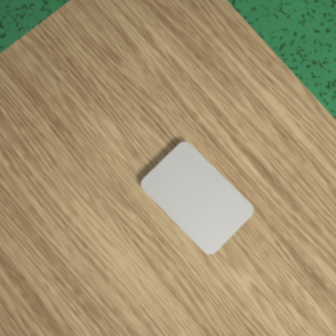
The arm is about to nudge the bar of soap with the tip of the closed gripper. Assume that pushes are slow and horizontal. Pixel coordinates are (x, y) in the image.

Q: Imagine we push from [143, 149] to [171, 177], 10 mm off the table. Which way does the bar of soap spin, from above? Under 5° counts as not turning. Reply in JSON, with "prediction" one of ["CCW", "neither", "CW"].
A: {"prediction": "neither"}
